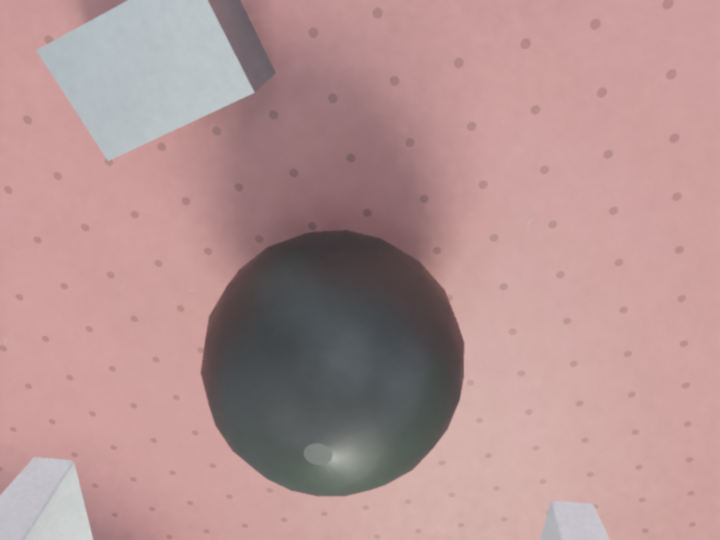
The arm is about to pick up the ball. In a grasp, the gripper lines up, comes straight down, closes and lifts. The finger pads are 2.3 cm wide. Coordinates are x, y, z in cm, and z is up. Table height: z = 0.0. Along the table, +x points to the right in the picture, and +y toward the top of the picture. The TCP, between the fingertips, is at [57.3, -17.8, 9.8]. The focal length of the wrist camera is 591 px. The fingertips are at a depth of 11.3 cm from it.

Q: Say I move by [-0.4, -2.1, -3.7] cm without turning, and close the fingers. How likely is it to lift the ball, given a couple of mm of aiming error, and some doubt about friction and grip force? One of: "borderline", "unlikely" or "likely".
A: unlikely

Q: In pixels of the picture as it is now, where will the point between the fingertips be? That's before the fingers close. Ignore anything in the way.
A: [315, 460]
